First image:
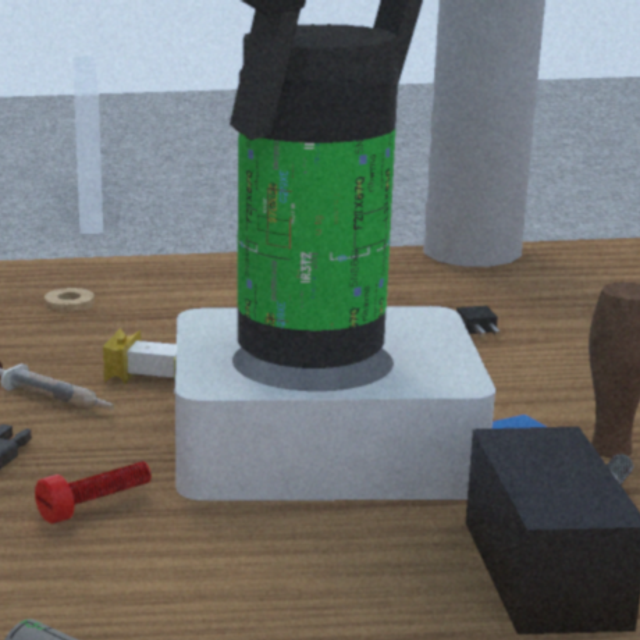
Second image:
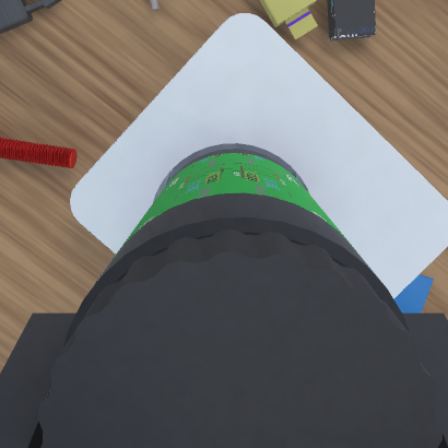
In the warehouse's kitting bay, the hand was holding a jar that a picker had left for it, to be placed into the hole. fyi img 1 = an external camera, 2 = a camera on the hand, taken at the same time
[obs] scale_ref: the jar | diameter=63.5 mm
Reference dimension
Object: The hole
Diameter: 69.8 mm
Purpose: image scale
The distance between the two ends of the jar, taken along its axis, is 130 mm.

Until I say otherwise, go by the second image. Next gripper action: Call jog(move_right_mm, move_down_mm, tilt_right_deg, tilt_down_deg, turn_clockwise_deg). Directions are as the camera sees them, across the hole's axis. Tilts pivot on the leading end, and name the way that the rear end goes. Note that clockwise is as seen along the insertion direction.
jog(-0.3, 1.9, 0, 0, 0)
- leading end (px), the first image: (310,343)
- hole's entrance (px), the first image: (312,360)
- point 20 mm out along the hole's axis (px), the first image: (313,317)
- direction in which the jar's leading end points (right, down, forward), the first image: [0.02, 0.91, 0.41]
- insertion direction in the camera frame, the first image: [0.02, 0.91, 0.41]
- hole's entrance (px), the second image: (232,226)
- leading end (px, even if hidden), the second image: (233,226)
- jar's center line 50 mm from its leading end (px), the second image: (235,267)
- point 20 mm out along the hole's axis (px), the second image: (233,239)
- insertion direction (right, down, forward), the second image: [-0.01, -0.15, 0.99]
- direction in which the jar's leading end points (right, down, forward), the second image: [-0.02, -0.15, 0.99]
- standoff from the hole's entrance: 7.4 mm
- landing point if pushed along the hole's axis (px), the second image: (233,221)
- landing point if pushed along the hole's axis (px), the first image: (309,359)

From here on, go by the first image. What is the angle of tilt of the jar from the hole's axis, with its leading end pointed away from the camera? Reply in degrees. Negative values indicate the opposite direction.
0
